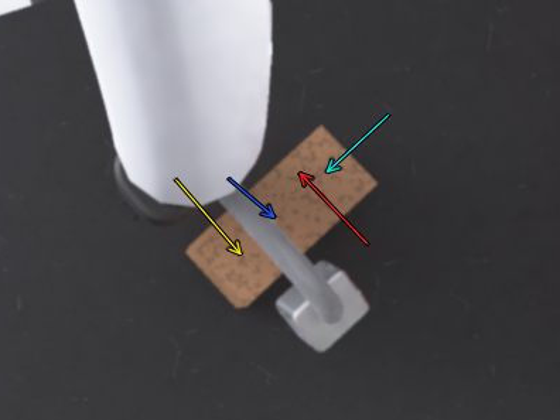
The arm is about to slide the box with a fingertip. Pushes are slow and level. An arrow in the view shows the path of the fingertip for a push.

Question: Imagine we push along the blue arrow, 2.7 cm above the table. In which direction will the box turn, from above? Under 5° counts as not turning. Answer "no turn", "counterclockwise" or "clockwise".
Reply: no turn
